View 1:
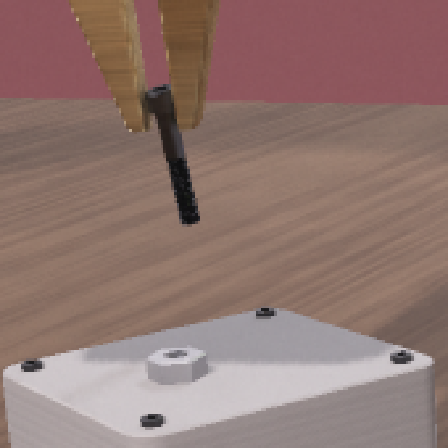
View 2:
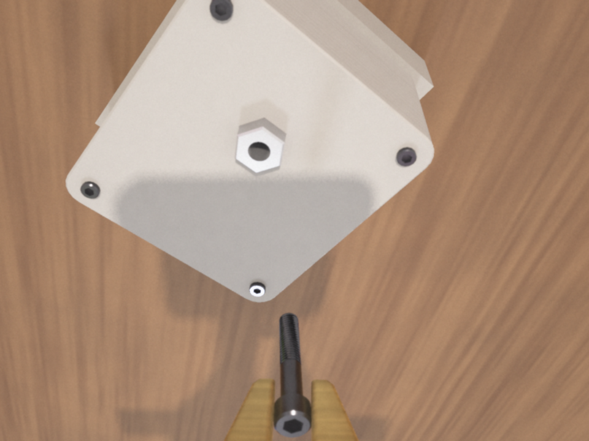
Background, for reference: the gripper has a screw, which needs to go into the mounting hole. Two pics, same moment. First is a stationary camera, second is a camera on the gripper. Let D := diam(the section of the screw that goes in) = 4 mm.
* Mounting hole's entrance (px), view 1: [176, 354]
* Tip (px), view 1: [190, 222]
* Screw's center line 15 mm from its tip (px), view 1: [173, 146]
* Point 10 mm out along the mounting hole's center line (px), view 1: [171, 299]
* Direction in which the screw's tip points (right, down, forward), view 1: [0.18, 0.91, 0.39]
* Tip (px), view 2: [288, 319]
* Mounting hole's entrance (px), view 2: [259, 151]
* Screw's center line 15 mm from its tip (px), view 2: [290, 374]
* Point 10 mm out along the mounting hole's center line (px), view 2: [253, 180]
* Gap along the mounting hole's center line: 18 mm
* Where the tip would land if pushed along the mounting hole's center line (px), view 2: [293, 261]
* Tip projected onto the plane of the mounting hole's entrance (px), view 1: [198, 311]
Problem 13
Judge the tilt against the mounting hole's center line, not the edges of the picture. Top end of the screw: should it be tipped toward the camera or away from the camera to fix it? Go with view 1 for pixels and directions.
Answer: away
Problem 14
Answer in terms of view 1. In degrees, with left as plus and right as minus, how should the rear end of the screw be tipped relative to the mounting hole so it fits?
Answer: -8°
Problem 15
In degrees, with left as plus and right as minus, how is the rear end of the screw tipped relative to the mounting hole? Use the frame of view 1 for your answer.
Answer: +8°
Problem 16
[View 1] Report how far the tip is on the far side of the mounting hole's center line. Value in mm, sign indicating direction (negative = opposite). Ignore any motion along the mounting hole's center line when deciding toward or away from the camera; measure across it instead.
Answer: 29
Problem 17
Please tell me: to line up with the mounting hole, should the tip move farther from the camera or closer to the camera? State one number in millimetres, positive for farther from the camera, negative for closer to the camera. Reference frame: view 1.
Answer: -29
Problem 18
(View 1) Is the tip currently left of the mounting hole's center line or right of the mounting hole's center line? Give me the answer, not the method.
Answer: Right
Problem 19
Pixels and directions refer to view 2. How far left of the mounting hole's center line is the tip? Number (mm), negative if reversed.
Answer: -10
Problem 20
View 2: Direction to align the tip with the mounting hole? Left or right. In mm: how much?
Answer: 10 mm left
